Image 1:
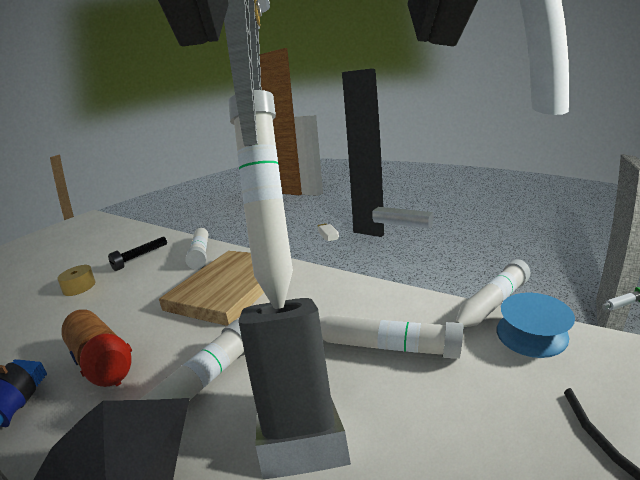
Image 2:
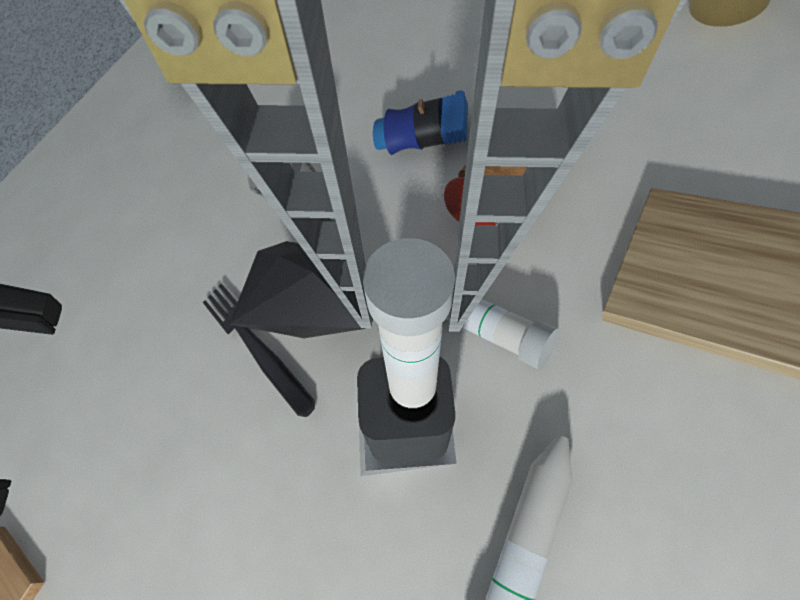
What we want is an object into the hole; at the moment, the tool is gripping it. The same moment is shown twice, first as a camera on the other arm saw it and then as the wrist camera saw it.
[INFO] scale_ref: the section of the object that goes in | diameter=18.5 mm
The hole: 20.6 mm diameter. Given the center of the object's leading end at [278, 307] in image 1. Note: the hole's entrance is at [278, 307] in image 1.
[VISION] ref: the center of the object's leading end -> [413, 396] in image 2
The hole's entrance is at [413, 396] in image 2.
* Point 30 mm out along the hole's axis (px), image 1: [269, 245]
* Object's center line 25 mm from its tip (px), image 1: [270, 255]
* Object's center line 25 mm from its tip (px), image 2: [412, 377]
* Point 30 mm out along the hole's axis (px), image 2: [412, 373]
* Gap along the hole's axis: 0 mm
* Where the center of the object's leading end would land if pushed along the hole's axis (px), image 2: [413, 396]
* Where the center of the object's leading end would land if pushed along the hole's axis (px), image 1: [278, 307]
